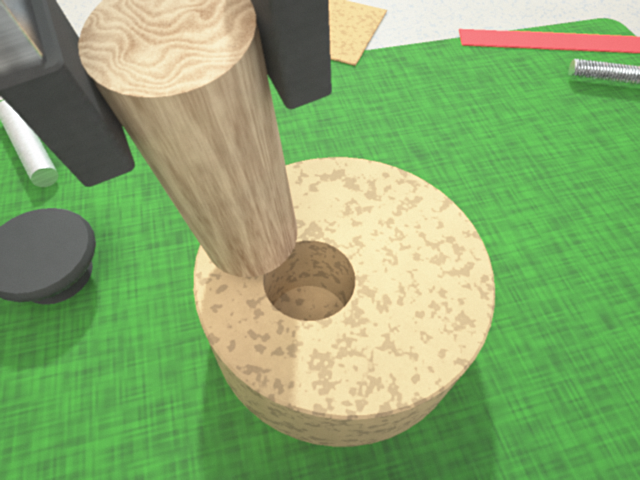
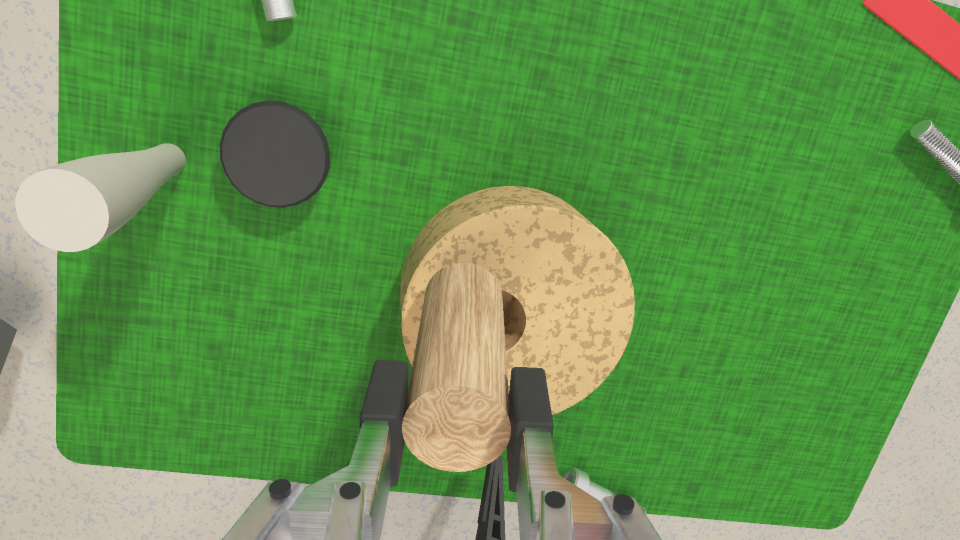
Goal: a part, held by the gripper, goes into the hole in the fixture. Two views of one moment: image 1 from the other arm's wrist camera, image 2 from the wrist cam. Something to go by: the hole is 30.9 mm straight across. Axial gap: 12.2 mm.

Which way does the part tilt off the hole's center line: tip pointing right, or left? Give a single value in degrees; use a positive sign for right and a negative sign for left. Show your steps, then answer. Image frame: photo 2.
Tip at (463, 297)
50 mm back along its center line: (459, 371)
If it were straight, that would be at (480, 356)
The difference has a component of 24.9 px left
At about 3.13 px/mm, that's 24.9 / 3.13 = 8.0 mm
Its tail end leans asin(8.0 / 50) = 9° that way, so its tip points right
Answer: 9

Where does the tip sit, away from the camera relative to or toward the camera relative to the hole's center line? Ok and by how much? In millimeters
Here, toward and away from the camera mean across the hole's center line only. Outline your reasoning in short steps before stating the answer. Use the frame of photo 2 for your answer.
Photo 2: tip at (463, 297), hole at (490, 323)
Photo 1: tip at (250, 233), hole at (309, 278)
Let g be the gap along the axis, d the offset away from photo 2's camera, and s the offset to the right in photo 2
s ≈ -7.2 mm
In photo 2 it looks -13.0 mm out along the axis: 0.44 g + 0.9 d + 0.03 s = -13.0
In photo 1 it looks 14.3 mm out along the axis: 0.5 g - 0.62 d + 0.6 s = 14.3
Solving: g = 12.2 mm, d = -20.2 mm
Answer: toward, 20.2 mm

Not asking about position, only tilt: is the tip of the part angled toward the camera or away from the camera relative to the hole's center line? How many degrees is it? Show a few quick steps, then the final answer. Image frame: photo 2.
Tip at (463, 297)
50 mm back along its center line: (459, 371)
If it were straight, that would be at (480, 356)
The difference has a component of 8.2 px away from the camera
At about 2.76 px/mm, that's 8.2 / 2.76 = 3.0 mm
Its tail end leans asin(3.0 / 50) = 3° that way, so its tip points toward the camera
Answer: toward, 3 degrees
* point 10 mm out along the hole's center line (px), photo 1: (309, 262)
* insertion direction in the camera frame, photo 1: [-0.03, 0.57, 0.82]
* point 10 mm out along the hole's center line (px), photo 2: (494, 333)
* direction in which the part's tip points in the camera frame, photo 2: [0.00, -0.43, 0.90]
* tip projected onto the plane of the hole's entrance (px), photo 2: (460, 286)
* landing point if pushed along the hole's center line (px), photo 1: (253, 253)
